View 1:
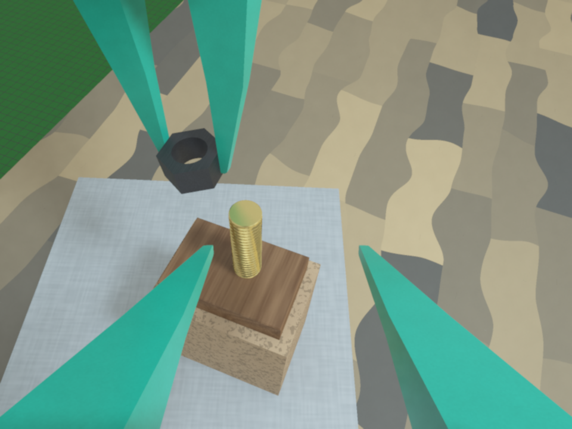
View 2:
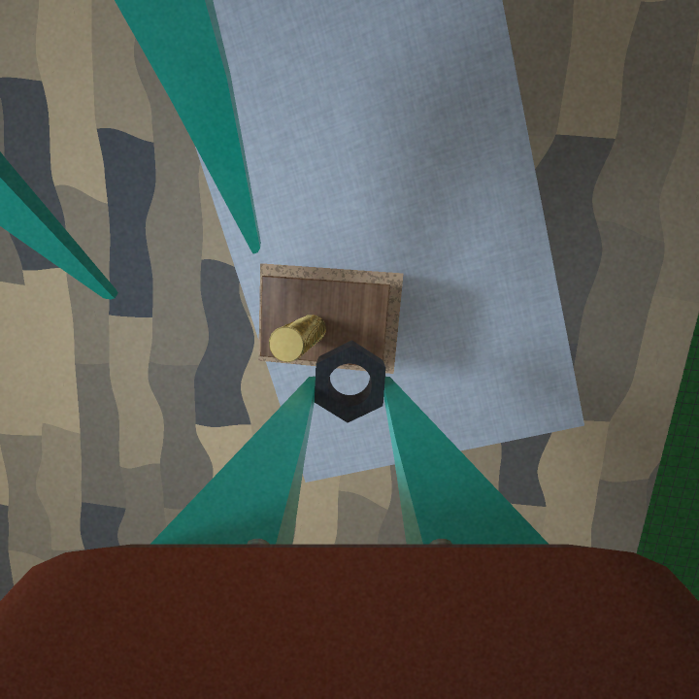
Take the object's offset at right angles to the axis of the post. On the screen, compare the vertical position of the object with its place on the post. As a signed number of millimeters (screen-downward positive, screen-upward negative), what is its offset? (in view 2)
+14 mm
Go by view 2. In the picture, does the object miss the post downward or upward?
It misses downward in the picture.
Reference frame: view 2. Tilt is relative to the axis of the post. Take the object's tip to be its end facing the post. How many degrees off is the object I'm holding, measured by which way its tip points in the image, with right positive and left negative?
-7°
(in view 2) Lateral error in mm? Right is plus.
35 mm
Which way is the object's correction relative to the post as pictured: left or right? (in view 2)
Left
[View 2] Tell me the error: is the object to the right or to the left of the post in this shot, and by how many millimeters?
To the right, 35 millimeters
